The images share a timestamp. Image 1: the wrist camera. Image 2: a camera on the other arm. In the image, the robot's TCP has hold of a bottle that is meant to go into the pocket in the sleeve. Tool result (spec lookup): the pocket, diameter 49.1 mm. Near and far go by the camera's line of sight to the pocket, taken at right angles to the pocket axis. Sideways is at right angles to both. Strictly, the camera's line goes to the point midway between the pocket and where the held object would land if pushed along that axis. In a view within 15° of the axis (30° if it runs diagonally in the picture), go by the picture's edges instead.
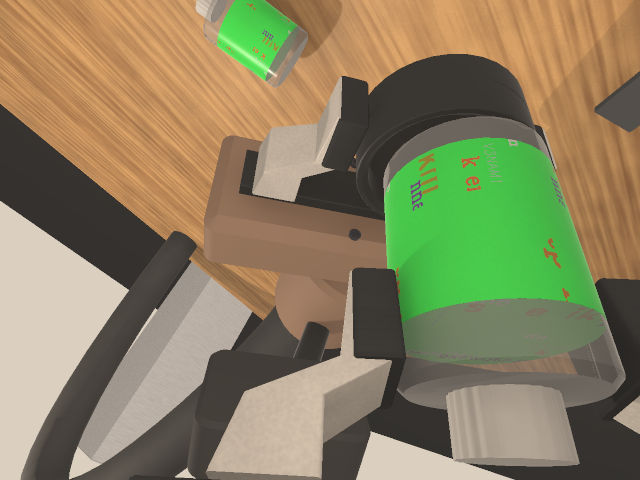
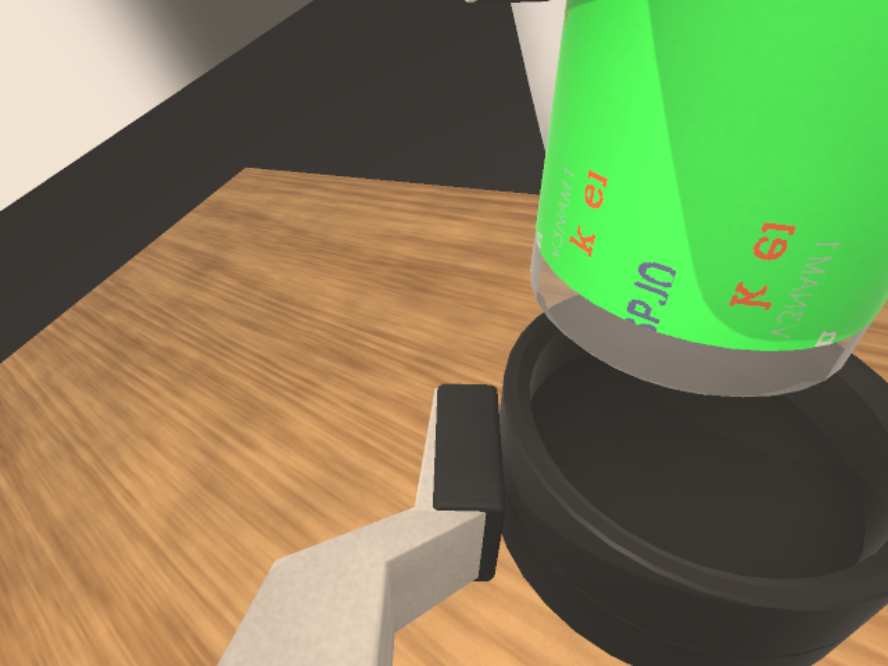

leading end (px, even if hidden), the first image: [460, 171]
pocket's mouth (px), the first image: [443, 178]
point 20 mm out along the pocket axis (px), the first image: [451, 229]
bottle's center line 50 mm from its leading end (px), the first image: [491, 343]
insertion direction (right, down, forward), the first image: [0.05, -0.85, 0.52]
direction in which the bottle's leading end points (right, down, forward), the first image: [0.05, -0.85, 0.53]
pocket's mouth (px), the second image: [707, 400]
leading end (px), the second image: [677, 297]
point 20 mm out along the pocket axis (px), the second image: [762, 282]
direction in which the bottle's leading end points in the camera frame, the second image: [-0.01, 0.77, 0.64]
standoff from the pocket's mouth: 8.5 mm
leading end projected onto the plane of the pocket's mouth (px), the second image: [662, 341]
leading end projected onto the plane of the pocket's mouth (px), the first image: [456, 150]
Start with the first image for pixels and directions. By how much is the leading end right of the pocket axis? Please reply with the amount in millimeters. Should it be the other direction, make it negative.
5.0
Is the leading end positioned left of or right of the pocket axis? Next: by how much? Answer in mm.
right, 5.0 mm
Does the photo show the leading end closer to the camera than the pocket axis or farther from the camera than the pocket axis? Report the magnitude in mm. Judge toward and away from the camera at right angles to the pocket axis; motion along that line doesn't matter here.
closer, 11.7 mm
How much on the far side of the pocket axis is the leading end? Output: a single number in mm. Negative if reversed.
-11.7
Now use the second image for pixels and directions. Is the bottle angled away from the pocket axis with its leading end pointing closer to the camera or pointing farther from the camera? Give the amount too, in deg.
0 degrees
